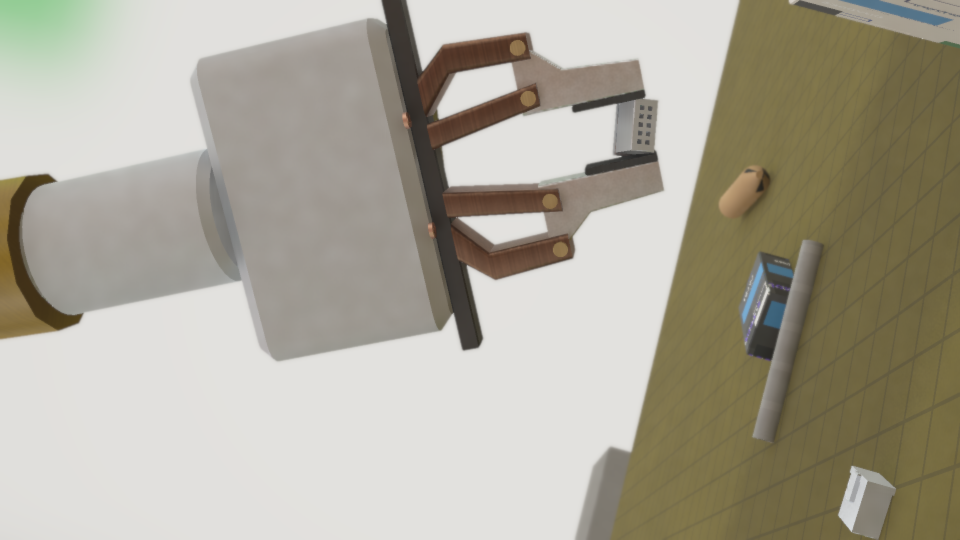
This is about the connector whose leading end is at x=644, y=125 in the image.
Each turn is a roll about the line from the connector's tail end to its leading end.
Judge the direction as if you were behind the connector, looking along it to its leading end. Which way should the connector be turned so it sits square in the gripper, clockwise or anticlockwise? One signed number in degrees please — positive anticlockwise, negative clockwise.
-18
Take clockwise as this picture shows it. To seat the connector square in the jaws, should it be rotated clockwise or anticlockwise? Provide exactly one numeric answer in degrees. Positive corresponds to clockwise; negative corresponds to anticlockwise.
-18
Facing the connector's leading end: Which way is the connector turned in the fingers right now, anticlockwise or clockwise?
Clockwise
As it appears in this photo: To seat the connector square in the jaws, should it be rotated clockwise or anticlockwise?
Anticlockwise
